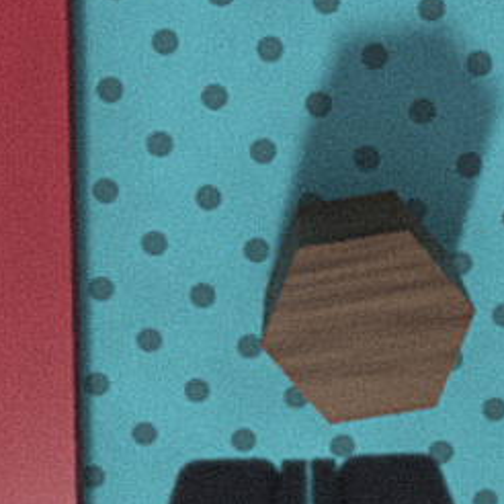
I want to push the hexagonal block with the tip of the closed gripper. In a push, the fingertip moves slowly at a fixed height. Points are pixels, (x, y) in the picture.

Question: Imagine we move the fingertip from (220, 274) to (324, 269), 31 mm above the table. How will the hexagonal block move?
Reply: It slides, and turns clockwise by about 20° (seen from above).
